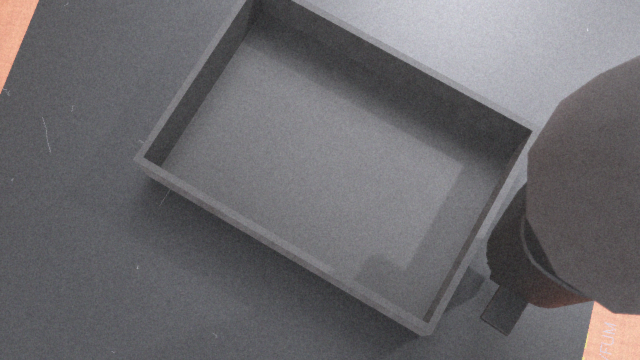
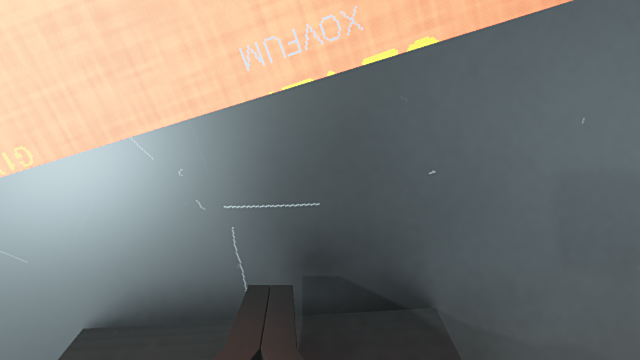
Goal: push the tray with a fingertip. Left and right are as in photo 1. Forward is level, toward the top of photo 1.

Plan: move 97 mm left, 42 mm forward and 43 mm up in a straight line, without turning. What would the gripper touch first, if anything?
The tray
